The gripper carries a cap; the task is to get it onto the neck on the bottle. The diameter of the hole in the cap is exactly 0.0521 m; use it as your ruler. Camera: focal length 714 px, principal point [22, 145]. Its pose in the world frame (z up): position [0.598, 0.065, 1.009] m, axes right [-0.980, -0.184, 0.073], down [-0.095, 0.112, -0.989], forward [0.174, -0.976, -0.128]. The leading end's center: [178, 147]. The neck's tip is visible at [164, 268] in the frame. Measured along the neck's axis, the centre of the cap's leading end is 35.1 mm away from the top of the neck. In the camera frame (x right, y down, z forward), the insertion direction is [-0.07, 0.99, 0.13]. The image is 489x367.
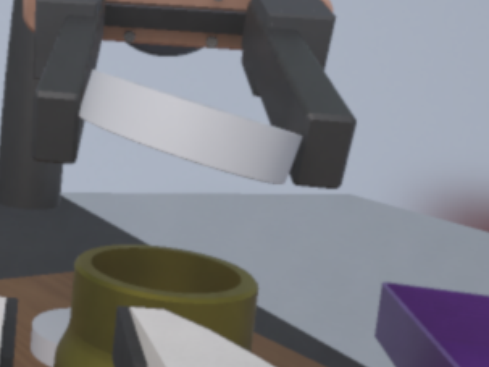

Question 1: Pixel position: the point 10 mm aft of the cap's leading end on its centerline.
[190, 111]
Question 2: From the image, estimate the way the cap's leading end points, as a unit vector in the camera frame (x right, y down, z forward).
[-0.30, 0.94, 0.14]
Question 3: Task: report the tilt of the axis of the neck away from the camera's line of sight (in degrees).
74.1
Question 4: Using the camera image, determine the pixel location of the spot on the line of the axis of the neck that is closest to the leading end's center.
[177, 144]
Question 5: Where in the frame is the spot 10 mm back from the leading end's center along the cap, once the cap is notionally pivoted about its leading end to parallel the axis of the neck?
[182, 109]
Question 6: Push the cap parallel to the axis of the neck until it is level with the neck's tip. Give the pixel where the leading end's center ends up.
[165, 276]
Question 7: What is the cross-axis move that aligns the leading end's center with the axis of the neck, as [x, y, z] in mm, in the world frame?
[0.1, -7.4, 0.0]
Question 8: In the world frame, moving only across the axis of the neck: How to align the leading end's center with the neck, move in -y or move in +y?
-y
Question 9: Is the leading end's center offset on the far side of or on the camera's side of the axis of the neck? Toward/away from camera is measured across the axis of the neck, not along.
camera's side
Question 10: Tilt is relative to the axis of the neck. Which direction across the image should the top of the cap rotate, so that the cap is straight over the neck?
Left
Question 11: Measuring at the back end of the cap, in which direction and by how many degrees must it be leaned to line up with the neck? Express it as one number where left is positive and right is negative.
+13.1°
